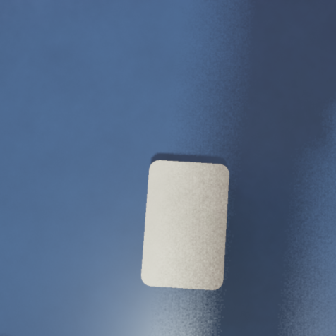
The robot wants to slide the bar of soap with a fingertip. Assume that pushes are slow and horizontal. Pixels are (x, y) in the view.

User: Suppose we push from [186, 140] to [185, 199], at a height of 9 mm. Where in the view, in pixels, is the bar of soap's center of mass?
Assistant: [186, 224]

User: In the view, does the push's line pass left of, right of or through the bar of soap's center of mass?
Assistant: Through it

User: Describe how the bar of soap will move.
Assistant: It slides along with almost no turn.
